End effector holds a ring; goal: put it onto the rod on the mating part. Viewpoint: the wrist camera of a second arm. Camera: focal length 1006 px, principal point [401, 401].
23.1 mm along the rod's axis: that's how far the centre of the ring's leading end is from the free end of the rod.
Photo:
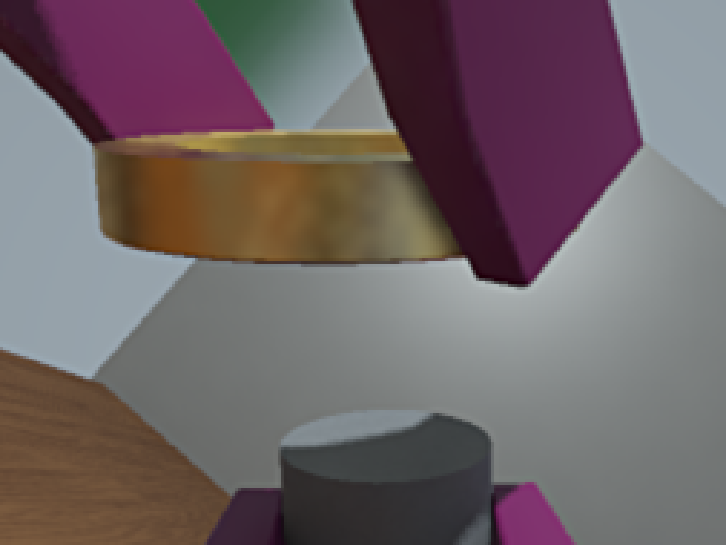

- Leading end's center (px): [342, 223]
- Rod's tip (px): [385, 442]
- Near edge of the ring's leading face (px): [338, 265]
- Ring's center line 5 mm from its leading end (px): [341, 170]
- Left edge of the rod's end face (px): [280, 445]
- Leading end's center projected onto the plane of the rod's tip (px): [350, 449]
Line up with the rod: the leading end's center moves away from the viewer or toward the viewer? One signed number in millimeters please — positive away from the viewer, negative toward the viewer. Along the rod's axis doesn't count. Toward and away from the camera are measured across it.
2
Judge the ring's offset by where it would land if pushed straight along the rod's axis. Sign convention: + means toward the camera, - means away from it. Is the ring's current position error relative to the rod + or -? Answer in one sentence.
The error is +.
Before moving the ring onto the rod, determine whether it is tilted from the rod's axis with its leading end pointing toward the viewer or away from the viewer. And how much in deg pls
0°
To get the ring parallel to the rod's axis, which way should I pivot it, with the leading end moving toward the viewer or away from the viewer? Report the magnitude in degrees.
0°
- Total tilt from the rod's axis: 1°
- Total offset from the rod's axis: 4 mm
